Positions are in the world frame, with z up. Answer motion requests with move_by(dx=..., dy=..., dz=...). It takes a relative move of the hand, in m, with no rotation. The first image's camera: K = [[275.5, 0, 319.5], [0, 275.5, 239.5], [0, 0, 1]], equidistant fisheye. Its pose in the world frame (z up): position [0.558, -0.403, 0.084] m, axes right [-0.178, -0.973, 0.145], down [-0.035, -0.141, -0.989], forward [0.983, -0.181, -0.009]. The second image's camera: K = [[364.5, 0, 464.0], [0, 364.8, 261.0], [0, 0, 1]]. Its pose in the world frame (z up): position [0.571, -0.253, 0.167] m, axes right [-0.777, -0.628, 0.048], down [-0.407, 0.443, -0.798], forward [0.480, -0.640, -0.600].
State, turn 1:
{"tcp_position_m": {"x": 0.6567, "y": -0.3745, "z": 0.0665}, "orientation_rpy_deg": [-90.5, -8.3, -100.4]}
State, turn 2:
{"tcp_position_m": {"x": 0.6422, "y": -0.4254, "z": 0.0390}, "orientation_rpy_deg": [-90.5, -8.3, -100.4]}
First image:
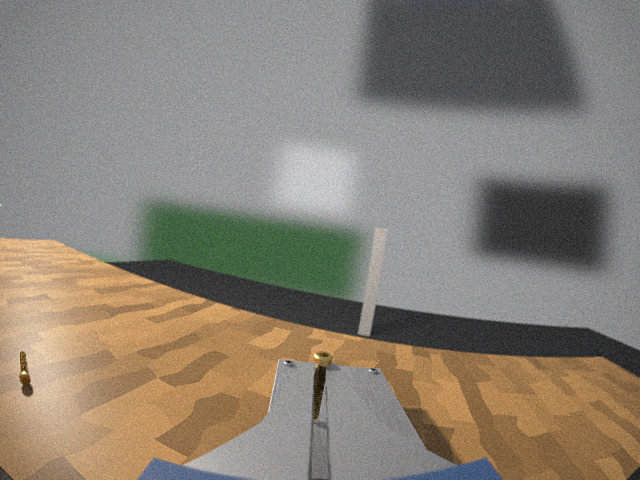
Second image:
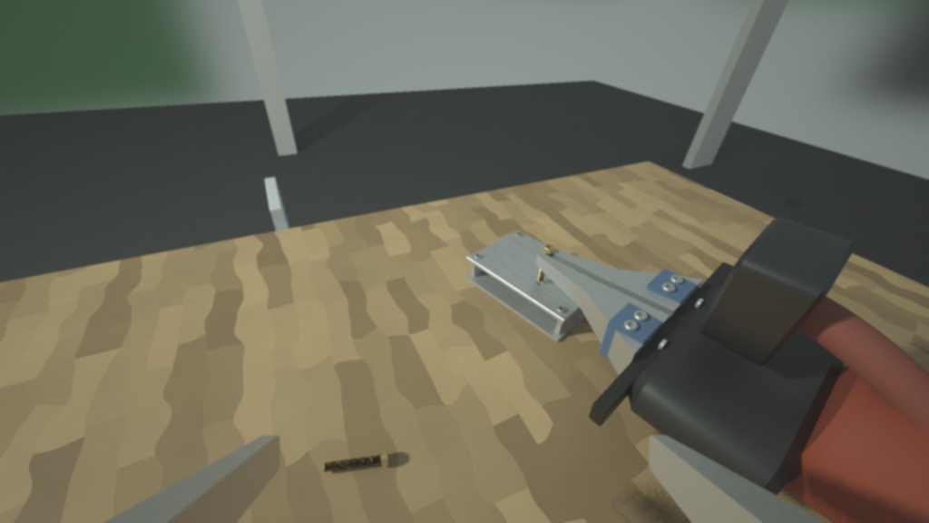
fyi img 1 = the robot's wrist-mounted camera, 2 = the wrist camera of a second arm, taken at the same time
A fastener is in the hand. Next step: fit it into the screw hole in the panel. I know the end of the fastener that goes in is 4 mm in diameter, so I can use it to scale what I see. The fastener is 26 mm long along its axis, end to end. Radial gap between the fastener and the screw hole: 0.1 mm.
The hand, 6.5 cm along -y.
move_by(dx=0.0000, dy=-0.0650, dz=0.0000)
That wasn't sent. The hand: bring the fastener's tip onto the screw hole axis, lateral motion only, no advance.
move_by(dx=0.0000, dy=0.0000, dz=0.0000)
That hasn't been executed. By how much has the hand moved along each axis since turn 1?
{"x": -0.0145, "y": -0.0509, "z": -0.0275}
